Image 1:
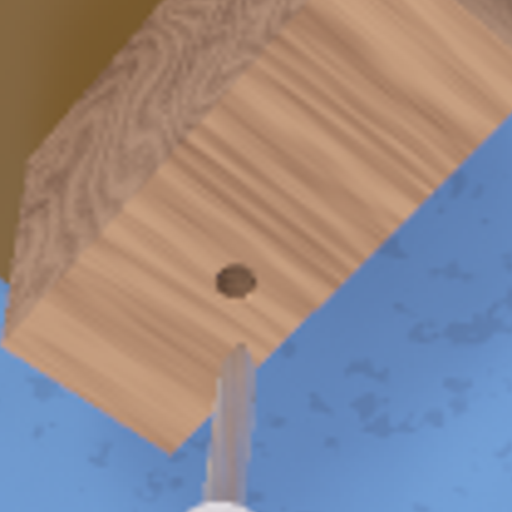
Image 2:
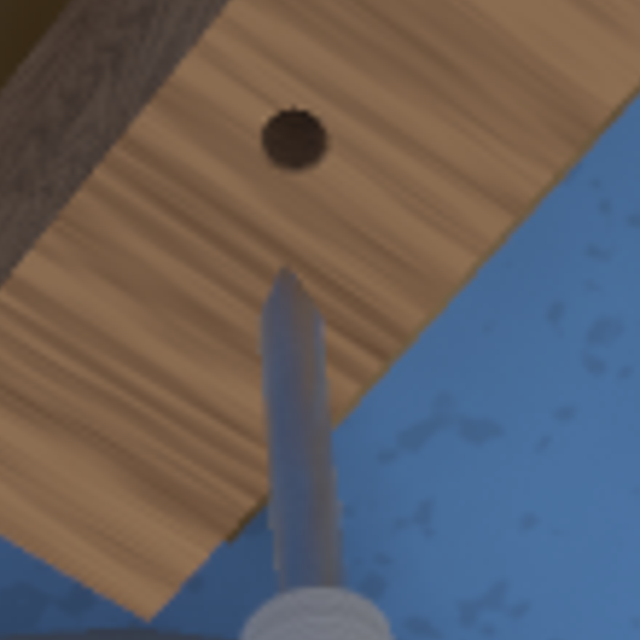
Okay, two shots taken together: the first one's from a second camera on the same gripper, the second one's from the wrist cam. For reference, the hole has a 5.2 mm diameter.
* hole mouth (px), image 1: (235, 283)
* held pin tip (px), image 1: (240, 344)
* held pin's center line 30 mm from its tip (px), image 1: (227, 478)
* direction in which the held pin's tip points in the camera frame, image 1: [0.02, -0.54, 0.84]
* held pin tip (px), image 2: (285, 267)
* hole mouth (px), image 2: (294, 140)
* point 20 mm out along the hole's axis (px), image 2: (286, 268)
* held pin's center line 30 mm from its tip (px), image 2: (306, 526)
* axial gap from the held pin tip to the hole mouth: 16.8 mm
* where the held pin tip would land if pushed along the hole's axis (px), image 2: (292, 160)
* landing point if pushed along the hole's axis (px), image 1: (237, 272)

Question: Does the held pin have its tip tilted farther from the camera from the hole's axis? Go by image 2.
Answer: no

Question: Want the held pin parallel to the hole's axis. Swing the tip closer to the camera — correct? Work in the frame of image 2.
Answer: no

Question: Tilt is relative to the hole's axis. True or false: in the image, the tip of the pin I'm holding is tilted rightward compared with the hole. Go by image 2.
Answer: False

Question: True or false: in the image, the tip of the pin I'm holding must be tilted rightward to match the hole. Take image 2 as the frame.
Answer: True
